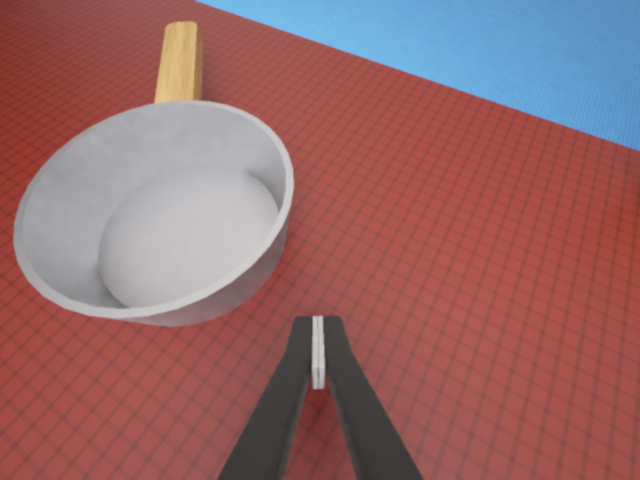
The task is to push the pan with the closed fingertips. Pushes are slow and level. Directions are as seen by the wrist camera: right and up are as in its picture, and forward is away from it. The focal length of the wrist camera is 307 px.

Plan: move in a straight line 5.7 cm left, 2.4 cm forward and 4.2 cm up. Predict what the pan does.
It slides along with almost no turn.

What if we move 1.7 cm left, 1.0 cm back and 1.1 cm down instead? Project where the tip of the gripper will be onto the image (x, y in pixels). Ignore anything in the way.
[277, 355]

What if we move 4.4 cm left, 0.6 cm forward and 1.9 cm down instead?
[227, 360]
